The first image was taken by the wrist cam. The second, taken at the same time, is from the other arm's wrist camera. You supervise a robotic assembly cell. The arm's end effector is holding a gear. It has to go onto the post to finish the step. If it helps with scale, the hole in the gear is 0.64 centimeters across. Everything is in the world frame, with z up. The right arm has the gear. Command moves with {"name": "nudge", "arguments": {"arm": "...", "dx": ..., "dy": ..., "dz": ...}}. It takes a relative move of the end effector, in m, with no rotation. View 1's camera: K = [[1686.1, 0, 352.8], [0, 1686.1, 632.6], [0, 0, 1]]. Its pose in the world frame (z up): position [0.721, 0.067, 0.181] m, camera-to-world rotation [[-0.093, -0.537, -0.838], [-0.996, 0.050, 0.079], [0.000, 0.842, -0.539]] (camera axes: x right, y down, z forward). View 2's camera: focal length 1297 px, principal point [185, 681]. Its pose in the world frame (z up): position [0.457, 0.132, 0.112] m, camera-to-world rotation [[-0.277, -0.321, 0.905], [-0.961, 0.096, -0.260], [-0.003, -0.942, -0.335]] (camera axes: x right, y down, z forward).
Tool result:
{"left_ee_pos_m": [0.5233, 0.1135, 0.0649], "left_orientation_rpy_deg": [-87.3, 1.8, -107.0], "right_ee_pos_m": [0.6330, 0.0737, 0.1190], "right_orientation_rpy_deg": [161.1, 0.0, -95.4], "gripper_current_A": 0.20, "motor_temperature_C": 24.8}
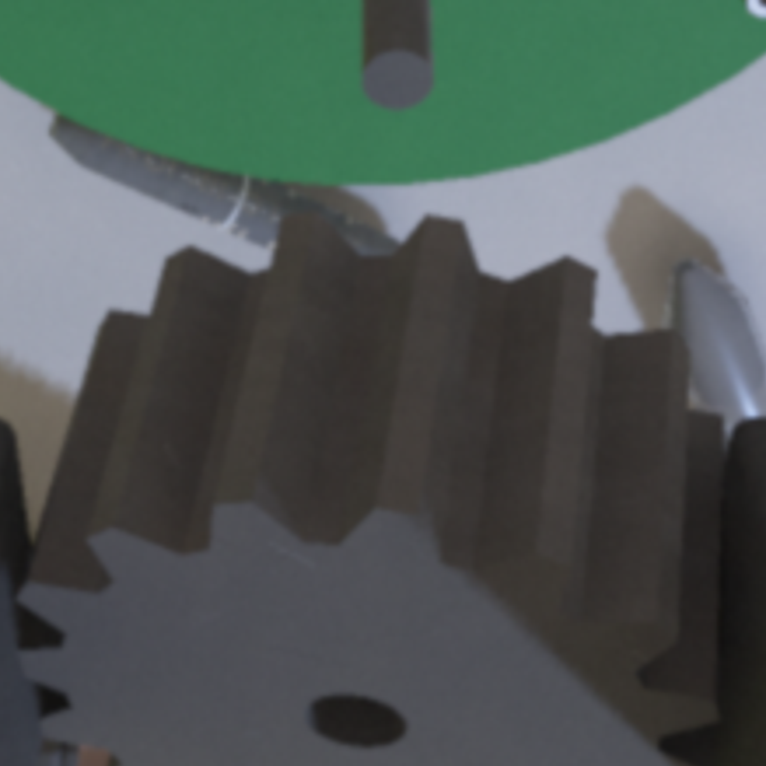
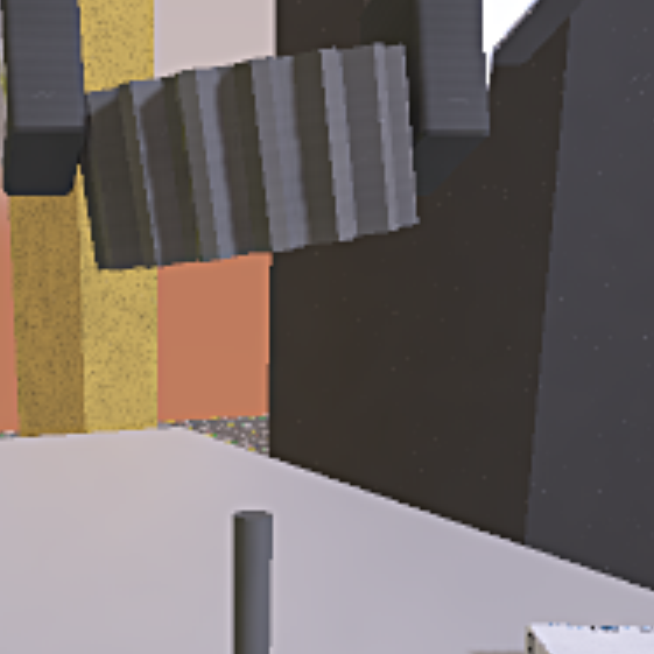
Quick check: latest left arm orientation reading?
[-87.3, 1.8, -107.0]
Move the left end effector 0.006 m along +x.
{"name": "nudge", "arguments": {"arm": "left", "dx": 0.0060, "dy": 0.0000, "dz": 0.0000}}
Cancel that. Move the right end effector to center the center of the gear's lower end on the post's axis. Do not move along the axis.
{"name": "nudge", "arguments": {"arm": "right", "dx": 0.0006, "dy": -0.0004, "dz": 0.0000}}
